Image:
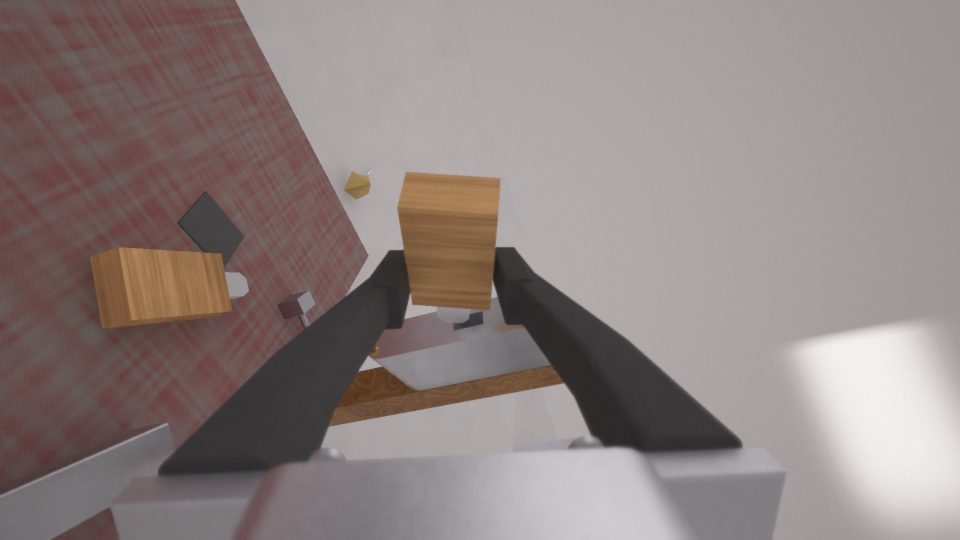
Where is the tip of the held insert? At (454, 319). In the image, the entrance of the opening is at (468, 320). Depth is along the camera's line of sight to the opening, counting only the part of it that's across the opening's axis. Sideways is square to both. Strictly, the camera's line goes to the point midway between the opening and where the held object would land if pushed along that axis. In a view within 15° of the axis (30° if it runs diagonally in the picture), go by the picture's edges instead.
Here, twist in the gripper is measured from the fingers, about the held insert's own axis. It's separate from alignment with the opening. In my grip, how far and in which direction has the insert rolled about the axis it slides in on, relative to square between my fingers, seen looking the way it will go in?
7° clockwise

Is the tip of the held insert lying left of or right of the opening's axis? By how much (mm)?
Left, 4 mm

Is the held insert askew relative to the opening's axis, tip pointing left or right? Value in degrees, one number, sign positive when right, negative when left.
-19

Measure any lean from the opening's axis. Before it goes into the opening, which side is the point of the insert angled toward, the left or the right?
It's angled toward the left.

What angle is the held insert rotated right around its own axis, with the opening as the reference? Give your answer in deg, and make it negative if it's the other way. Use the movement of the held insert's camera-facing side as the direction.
-7

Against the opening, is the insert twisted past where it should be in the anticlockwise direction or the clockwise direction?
clockwise

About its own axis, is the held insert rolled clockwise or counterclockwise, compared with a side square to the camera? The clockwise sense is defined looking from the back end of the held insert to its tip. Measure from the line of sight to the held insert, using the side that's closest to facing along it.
Clockwise
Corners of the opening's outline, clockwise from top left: (453, 317), (482, 311), (483, 324), (453, 330)
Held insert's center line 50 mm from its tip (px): (451, 247)
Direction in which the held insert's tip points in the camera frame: [-0.02, 0.60, 0.80]
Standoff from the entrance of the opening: 3 mm
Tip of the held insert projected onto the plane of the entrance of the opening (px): (456, 322)
